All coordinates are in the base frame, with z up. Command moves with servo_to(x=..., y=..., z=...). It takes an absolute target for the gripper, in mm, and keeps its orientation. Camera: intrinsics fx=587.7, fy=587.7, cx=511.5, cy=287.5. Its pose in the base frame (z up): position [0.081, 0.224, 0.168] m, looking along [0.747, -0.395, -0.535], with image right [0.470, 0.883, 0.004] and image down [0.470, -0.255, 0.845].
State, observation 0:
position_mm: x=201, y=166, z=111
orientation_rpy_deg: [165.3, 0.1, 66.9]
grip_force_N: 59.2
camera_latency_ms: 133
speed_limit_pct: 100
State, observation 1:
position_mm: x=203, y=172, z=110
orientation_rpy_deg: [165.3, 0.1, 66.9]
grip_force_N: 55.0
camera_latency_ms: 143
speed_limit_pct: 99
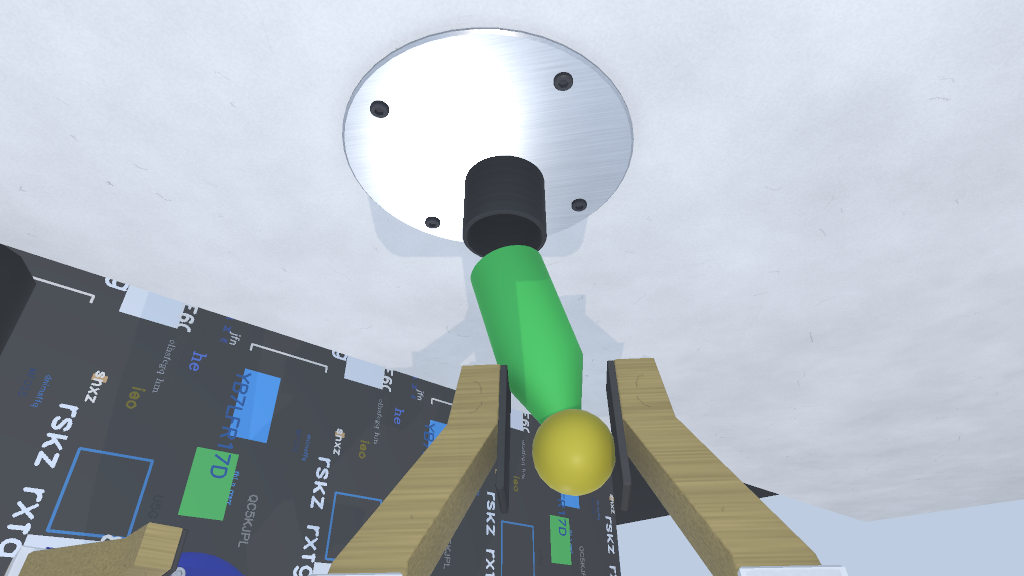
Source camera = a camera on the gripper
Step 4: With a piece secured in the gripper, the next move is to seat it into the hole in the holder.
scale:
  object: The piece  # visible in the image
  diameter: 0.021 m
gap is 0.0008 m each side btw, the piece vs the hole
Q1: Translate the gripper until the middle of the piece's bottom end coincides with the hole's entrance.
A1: servo_to(x=205, y=170, z=97)

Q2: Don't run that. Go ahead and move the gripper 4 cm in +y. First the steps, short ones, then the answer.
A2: Now at x=203, y=172, z=110
Move by x=0, y=40, z=0
x: 203 + 0 = 203
y: 172 + 40 = 212
z: 110 + 0 = 110
Answer: servo_to(x=203, y=212, z=110)

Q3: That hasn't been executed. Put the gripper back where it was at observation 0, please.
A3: servo_to(x=201, y=166, z=111)
